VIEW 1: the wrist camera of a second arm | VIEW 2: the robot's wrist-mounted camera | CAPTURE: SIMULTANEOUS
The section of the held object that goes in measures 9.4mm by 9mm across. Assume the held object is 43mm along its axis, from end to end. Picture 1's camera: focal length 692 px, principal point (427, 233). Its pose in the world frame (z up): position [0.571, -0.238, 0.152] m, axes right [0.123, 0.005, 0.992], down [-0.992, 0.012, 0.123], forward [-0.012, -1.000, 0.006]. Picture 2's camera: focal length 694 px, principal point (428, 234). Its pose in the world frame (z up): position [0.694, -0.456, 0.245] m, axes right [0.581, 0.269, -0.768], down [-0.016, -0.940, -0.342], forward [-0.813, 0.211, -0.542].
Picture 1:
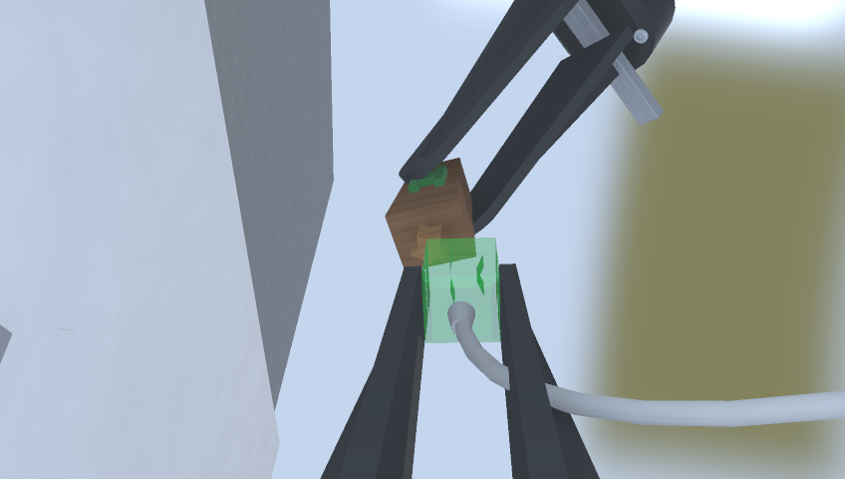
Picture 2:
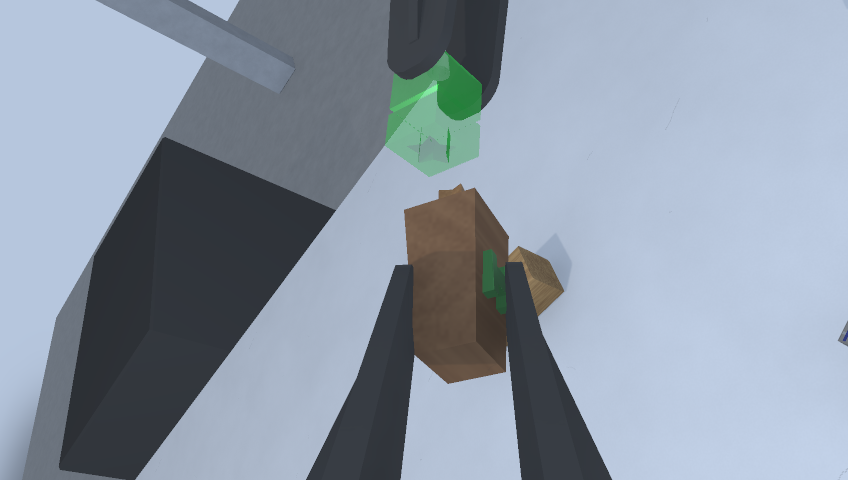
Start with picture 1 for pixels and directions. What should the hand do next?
Swing the held object's back end 2.2° to the left and 8.0° further from the camera, pivoting on its tip. Twist it 13.6° anticlockwise, as seen from its back end. Move the held object 9 mm to the right. Then guide it straight in.
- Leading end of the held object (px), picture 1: (427, 251)
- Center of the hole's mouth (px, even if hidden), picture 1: (462, 268)
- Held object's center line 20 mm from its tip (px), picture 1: (435, 216)
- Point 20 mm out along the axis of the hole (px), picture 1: (462, 239)
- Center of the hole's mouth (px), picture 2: (432, 151)
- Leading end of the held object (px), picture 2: (457, 195)
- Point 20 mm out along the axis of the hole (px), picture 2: (425, 224)
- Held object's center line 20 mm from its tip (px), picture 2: (458, 266)
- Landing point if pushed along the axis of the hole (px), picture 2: (458, 166)
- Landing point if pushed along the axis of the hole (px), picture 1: (426, 264)
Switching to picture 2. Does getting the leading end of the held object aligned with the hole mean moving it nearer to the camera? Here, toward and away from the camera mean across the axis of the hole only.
Yes
